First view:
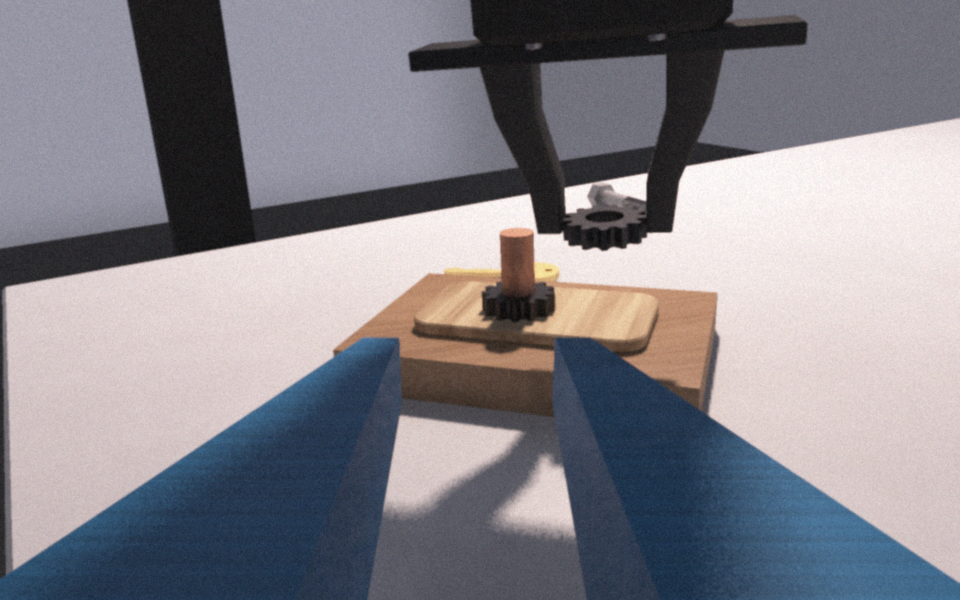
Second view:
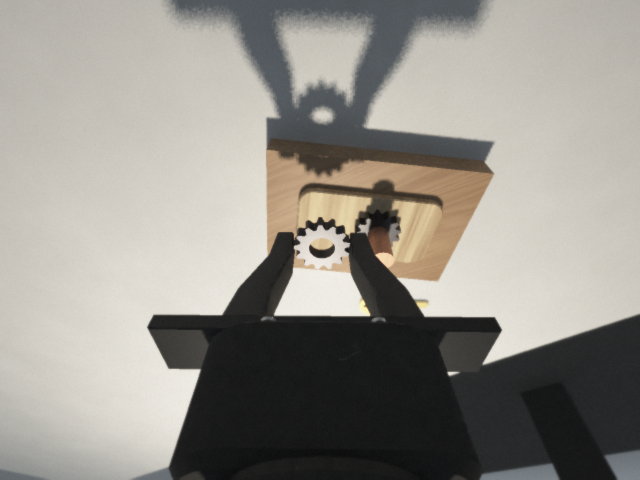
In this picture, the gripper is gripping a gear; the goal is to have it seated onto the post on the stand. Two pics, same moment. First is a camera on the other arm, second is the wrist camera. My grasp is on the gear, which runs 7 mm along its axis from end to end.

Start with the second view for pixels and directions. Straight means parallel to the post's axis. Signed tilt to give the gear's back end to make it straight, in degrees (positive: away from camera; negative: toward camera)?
+3°

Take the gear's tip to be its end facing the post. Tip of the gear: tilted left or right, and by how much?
Left by 2°

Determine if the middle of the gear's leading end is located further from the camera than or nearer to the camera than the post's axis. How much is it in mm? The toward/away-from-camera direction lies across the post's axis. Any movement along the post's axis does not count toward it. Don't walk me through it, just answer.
Nearer, 21.1 mm

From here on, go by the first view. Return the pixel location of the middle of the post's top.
[516, 232]

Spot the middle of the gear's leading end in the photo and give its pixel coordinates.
[605, 237]

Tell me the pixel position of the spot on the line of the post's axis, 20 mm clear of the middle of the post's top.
[515, 176]

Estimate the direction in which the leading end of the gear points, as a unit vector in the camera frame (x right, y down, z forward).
[0.09, 0.91, 0.39]

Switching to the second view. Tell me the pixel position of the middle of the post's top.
[382, 261]

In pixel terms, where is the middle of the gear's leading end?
[321, 239]

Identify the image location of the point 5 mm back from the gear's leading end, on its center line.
[321, 246]

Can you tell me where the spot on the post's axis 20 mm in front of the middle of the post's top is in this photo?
[387, 289]

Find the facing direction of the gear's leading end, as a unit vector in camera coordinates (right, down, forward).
[0.01, -0.60, 0.80]

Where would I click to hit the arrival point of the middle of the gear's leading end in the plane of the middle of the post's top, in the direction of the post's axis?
[322, 235]

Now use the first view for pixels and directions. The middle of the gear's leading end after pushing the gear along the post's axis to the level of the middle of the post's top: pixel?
[605, 247]
